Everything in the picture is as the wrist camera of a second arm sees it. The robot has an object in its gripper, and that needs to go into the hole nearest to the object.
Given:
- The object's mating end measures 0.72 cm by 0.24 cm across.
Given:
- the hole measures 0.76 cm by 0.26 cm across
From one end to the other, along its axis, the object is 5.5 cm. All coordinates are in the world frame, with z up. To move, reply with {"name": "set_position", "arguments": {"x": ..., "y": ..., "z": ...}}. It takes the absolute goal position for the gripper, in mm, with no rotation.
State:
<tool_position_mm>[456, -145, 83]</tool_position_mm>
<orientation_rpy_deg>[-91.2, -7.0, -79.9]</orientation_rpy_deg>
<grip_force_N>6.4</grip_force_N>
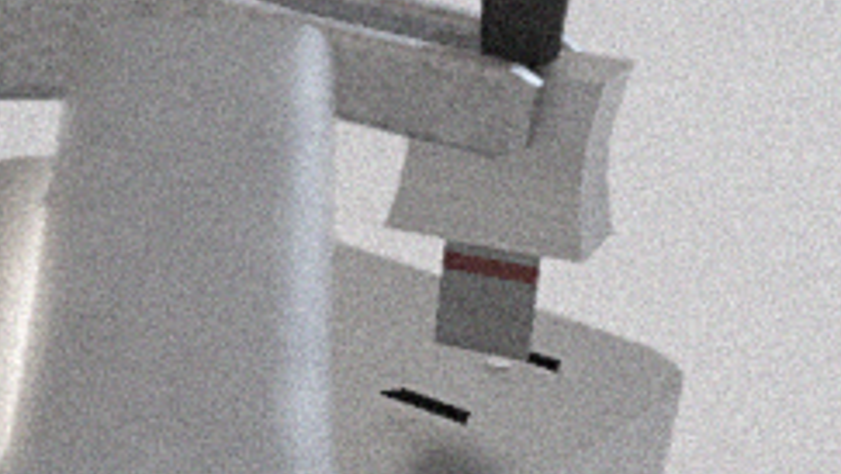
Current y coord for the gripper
-145 mm
